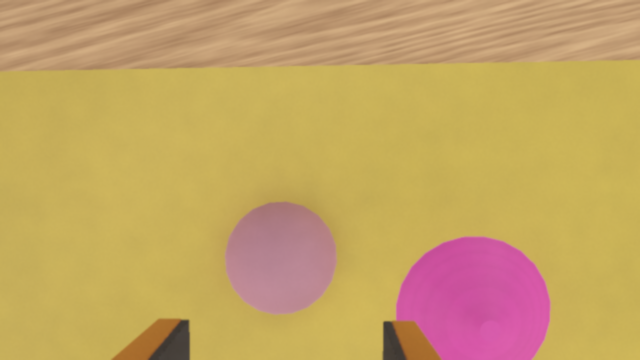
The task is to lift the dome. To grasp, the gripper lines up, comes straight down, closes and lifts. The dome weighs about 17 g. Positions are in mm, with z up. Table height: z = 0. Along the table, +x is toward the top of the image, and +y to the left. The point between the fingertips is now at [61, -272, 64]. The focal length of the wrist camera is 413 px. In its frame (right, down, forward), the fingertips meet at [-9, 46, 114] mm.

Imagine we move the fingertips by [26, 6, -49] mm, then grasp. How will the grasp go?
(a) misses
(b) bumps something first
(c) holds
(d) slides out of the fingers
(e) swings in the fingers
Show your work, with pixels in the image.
Open fingertips: [215, 221] and [350, 222]
Their height above the table: 15 mm
Way in: clear.
The fingers overlap it by 7 mm from their tips.
They meet a corner or a slope.
That's too steep for friction to hold.
Answer: d
